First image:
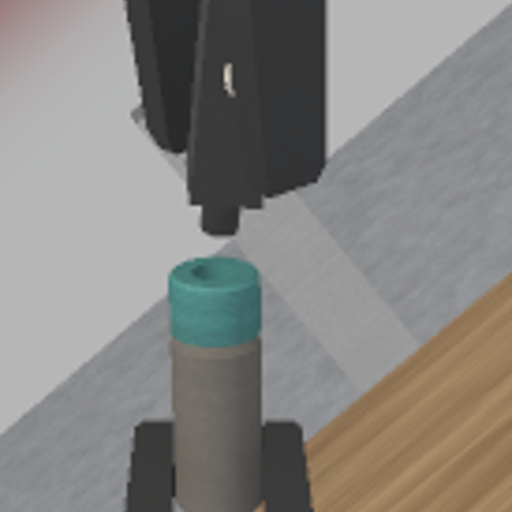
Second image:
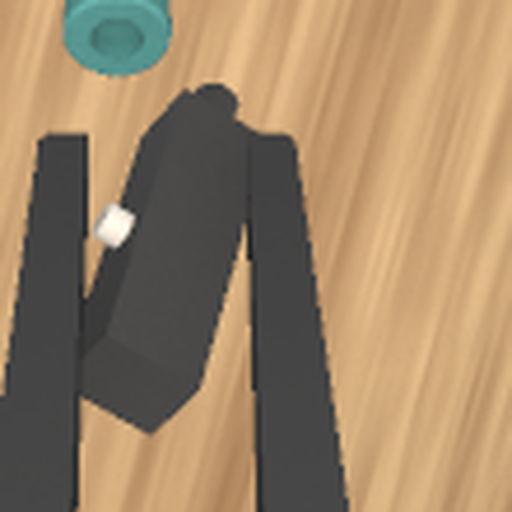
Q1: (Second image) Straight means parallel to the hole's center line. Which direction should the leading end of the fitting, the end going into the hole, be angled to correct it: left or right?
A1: left
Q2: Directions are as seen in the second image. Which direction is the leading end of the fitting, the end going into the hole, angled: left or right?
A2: right
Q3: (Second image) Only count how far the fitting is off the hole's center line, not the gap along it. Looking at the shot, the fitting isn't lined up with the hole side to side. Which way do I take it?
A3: Left
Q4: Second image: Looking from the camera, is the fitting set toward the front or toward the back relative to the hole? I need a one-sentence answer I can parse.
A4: It is set toward the back.
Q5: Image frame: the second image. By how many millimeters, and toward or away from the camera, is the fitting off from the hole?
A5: 6 mm away from the camera.
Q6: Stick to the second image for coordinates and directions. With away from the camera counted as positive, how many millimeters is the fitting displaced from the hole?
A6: 6 mm
